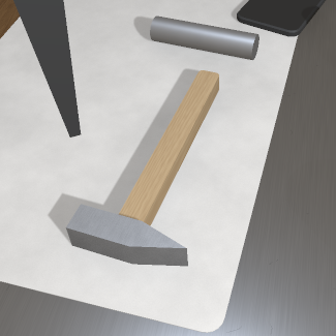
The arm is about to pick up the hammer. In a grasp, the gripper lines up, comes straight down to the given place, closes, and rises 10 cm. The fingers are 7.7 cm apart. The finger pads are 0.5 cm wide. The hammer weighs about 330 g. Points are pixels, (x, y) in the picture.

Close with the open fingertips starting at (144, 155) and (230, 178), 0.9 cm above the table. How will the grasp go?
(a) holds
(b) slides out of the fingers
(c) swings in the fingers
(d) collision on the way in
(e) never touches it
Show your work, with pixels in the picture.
Way in: clear.
The fingers overlap it by 0.8 cm from their tips.
Width at the pads: 2.1 cm
Once gripped, the pads press on it about 10° from head-on.
Weight: about 330 g
Center of mass: (127, 224), 7.1 cm horizontally from the middle of where it's gripped
That's more twist than the pads can resist.
Answer: c
